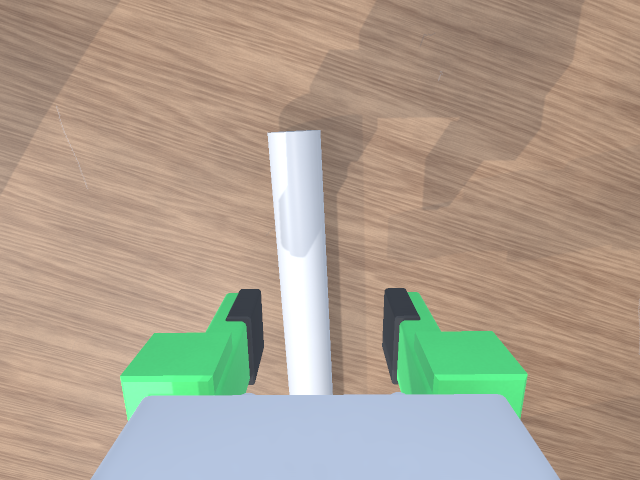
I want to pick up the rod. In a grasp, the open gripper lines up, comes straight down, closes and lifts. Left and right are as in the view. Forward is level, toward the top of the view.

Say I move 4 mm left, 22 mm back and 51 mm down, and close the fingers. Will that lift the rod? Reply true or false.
true

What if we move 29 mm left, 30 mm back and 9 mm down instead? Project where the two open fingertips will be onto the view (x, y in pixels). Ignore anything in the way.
(202, 369) and (311, 369)

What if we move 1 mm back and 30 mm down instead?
(271, 291) and (373, 290)

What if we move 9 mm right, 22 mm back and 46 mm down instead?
(293, 315) and (384, 315)

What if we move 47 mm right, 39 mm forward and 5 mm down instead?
(384, 221) and (509, 220)

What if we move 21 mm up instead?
(254, 348) and (392, 347)

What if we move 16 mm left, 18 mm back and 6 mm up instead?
(221, 367) and (342, 366)

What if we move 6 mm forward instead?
(262, 306) and (383, 305)
